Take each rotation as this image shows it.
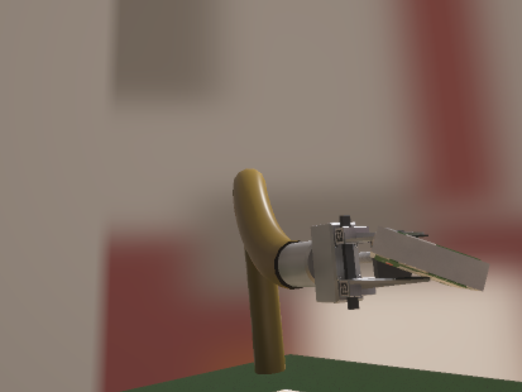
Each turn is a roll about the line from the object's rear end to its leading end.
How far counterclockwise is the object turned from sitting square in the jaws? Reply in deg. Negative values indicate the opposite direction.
-23
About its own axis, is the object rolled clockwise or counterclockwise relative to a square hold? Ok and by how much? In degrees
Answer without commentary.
clockwise, 23°
